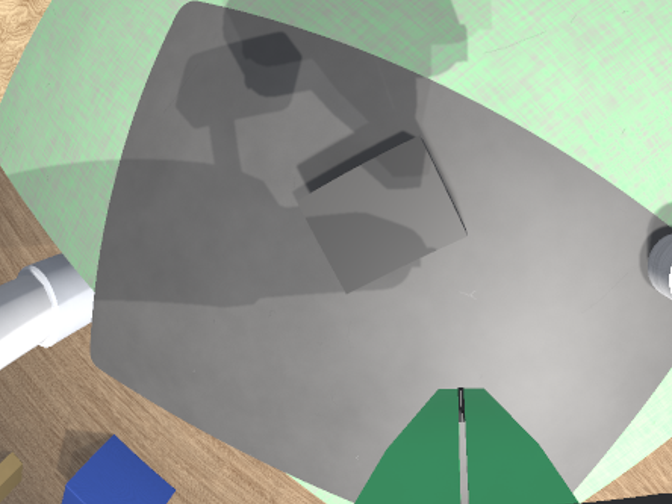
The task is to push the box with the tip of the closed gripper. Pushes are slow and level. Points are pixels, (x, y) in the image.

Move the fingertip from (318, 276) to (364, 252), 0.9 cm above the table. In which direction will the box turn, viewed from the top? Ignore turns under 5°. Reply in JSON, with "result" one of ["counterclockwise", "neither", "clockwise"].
{"result": "counterclockwise"}
